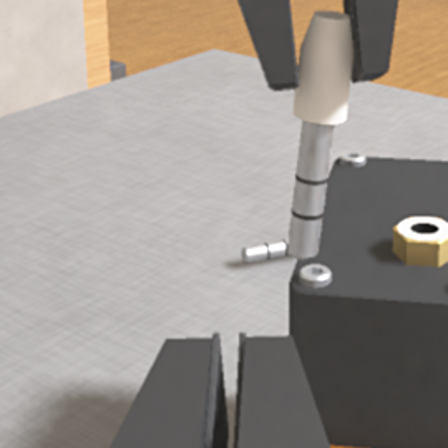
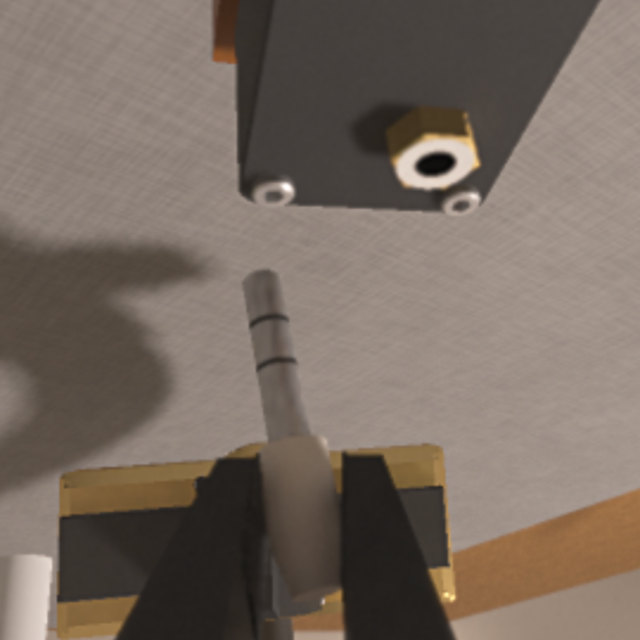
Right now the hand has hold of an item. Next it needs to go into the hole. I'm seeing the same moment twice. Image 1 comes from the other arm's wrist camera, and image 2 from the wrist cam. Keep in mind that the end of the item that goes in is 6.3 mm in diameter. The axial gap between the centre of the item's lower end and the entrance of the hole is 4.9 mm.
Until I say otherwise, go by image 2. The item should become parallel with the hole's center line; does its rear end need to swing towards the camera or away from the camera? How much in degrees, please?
Towards, 0.7°
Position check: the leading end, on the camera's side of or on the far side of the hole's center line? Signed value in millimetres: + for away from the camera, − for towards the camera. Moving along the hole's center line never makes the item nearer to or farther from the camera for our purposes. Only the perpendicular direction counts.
19.0
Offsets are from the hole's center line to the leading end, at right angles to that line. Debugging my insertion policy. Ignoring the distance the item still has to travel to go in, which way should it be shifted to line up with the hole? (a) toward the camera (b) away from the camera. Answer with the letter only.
a
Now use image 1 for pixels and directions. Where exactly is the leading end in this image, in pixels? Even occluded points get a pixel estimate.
(301, 254)
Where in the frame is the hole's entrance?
(424, 228)
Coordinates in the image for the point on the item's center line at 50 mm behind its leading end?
(331, 16)
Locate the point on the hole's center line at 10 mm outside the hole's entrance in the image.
(425, 187)
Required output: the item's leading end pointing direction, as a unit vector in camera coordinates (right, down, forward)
[-0.12, 0.96, 0.25]
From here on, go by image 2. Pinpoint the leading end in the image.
(260, 275)
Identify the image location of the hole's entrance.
(435, 164)
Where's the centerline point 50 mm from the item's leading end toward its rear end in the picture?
(317, 592)
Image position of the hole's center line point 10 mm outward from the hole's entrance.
(445, 218)
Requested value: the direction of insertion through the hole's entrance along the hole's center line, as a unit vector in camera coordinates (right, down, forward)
[-0.11, -0.82, 0.56]
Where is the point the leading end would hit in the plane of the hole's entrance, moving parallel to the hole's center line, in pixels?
(259, 251)
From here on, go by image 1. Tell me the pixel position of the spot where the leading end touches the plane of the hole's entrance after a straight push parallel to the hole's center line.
(302, 276)
